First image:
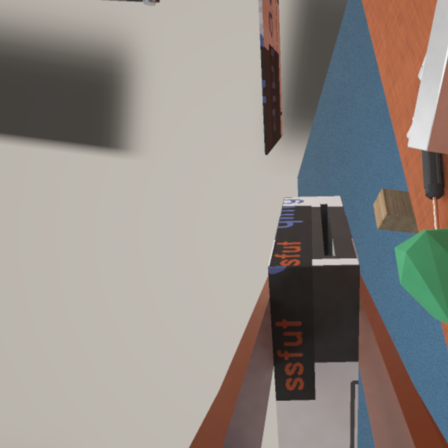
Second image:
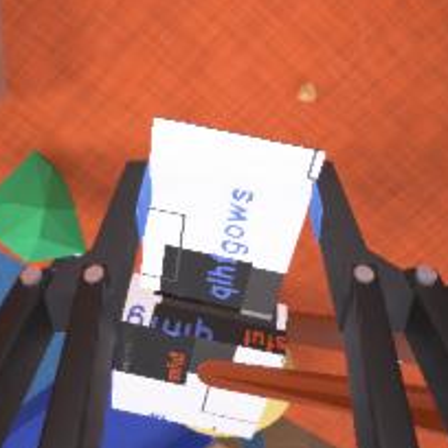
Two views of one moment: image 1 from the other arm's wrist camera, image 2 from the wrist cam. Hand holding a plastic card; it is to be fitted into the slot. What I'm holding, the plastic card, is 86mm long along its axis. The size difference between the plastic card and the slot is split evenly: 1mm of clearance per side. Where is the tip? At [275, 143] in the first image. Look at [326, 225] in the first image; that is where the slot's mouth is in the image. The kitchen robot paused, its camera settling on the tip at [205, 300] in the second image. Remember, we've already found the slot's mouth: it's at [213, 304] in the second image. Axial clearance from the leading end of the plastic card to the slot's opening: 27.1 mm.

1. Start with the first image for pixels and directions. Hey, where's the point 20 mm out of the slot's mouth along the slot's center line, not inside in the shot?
[325, 166]

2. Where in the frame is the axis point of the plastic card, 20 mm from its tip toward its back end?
[273, 79]

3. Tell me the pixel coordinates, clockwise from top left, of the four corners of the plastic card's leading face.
[280, 136], [282, 136], [268, 154], [265, 154]

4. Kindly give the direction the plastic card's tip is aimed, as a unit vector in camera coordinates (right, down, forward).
[0.01, 0.95, 0.31]

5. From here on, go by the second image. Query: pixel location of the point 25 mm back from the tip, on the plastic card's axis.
[213, 260]

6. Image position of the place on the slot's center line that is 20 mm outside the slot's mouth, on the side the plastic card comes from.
[219, 278]

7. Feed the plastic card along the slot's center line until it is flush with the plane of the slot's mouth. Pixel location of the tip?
[197, 336]

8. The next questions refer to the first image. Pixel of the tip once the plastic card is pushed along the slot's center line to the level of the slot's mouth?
[279, 222]

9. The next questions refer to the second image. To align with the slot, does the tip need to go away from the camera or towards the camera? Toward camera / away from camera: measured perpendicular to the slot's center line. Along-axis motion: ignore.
away

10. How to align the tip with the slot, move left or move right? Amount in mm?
3.6 mm right

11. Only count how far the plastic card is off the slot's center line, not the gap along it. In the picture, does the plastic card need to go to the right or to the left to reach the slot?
It needs to go to the right.

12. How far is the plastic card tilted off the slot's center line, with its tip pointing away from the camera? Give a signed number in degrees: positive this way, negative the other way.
-1

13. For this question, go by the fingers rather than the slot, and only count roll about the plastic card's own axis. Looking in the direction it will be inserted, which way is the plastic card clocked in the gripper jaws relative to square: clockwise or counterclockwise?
Clockwise

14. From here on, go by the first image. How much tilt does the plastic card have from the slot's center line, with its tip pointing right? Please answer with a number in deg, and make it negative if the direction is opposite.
-1
